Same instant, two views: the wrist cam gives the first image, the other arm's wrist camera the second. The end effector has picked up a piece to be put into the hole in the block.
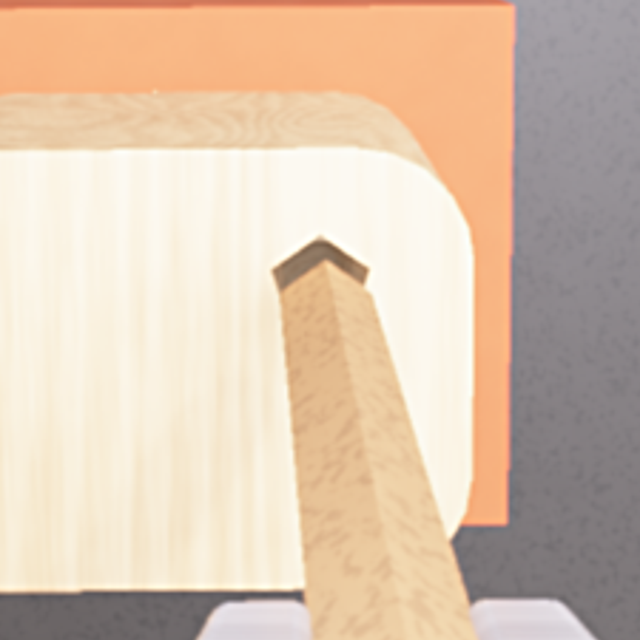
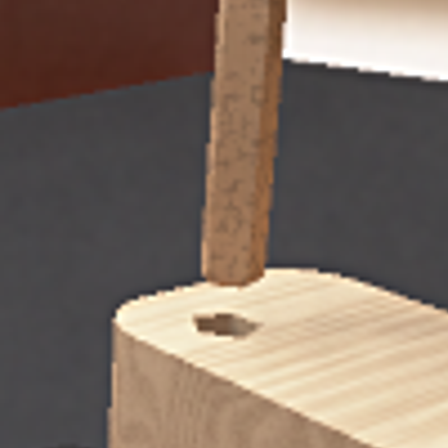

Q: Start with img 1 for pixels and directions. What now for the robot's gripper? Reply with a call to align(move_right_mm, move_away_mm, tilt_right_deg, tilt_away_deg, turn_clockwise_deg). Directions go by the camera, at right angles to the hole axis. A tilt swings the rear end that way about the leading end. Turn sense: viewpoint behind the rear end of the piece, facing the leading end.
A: align(-0.1, -0.4, 0, 0, 0)

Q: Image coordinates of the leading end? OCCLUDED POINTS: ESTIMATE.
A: (325, 306)

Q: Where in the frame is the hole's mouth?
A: (320, 284)

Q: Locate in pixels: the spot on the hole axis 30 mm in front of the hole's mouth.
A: (338, 378)

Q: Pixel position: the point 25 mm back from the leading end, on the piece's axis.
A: (341, 389)

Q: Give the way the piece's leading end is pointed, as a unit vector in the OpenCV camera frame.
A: [0.00, -0.13, 0.99]

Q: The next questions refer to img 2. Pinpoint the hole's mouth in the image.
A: (225, 325)

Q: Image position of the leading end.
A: (230, 279)

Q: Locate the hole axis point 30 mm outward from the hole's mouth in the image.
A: (241, 118)

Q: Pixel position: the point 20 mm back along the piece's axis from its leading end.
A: (240, 141)

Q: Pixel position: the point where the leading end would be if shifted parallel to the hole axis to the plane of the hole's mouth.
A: (227, 324)

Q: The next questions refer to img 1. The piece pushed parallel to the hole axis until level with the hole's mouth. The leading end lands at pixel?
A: (321, 288)

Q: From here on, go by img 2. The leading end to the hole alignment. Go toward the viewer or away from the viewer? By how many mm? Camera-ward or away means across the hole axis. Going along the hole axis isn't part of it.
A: toward, 0.4 mm
